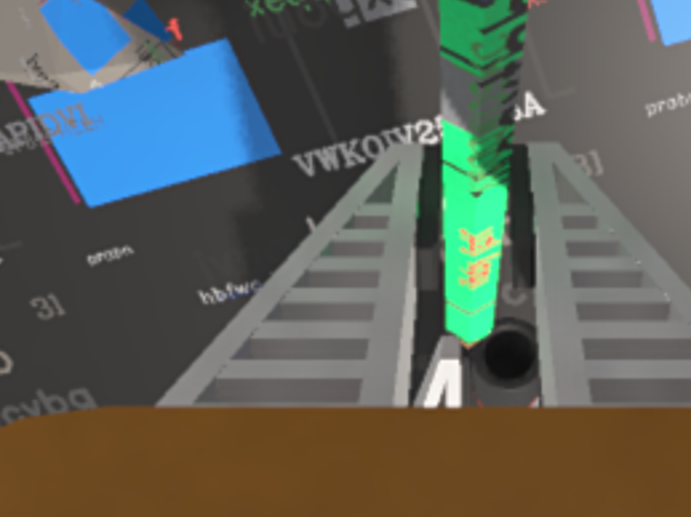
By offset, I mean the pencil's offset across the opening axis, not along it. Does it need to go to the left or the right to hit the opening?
right
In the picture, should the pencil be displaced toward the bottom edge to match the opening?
Yes
